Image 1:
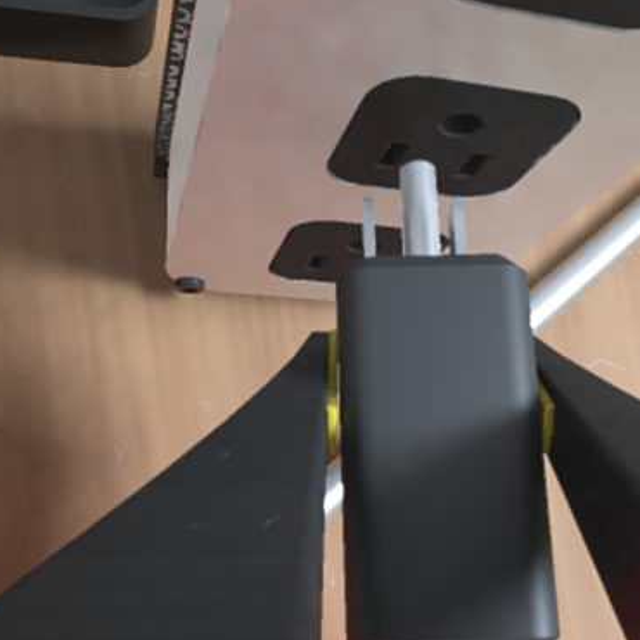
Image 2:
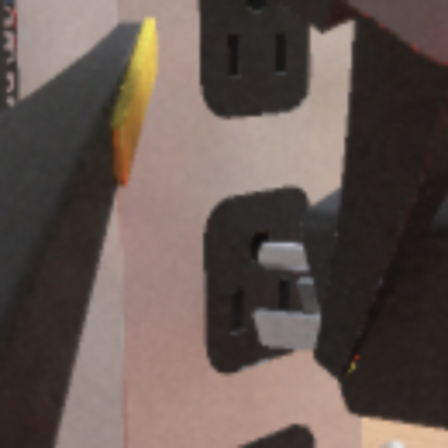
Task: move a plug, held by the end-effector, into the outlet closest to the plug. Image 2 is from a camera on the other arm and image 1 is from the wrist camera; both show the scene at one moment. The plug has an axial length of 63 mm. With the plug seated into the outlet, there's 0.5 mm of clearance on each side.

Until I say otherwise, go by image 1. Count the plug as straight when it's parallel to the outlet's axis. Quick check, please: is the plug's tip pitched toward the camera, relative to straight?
No
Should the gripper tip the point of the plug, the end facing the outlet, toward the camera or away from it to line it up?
Toward the camera
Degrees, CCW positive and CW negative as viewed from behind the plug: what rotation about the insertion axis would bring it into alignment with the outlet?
-15°
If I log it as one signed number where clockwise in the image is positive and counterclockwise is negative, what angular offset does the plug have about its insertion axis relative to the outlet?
-15°
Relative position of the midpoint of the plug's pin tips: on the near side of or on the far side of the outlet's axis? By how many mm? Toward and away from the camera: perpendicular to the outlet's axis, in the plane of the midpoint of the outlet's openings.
2.4 mm to the near side
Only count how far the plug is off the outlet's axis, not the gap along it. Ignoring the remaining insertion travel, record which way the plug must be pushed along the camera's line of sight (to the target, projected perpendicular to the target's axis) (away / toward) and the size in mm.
Away, 2.4 mm
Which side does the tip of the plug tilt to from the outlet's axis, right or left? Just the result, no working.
Left
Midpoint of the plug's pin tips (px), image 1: (413, 189)
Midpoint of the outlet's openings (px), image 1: (446, 145)
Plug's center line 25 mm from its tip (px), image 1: (423, 359)
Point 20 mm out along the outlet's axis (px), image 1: (450, 278)
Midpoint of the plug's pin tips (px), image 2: (273, 285)
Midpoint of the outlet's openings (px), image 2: (261, 277)
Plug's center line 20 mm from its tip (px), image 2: (362, 292)
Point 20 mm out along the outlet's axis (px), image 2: (346, 292)
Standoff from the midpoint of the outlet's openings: 7.5 mm
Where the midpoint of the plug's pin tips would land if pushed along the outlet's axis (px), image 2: (242, 279)
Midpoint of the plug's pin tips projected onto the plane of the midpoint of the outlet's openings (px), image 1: (412, 139)
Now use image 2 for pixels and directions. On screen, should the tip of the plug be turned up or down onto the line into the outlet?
up
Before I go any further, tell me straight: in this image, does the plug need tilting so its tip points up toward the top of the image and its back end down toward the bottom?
Yes
